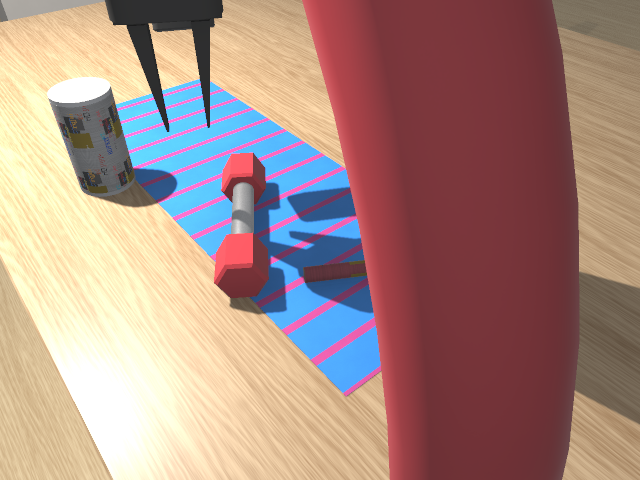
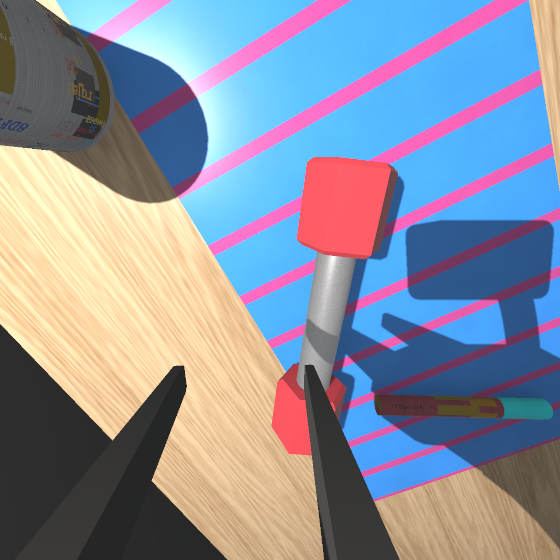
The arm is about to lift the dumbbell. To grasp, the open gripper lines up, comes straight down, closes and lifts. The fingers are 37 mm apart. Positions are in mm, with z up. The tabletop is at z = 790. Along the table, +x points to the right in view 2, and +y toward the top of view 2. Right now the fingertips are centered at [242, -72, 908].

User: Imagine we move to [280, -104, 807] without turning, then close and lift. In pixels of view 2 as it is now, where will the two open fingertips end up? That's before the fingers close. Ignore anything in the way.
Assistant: [290, 316] and [344, 316]

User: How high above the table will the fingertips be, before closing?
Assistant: 17 mm

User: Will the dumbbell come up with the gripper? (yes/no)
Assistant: yes

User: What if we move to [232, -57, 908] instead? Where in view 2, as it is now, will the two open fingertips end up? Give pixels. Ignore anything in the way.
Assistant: [146, 335] and [273, 334]

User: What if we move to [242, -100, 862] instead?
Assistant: [219, 360] and [294, 360]
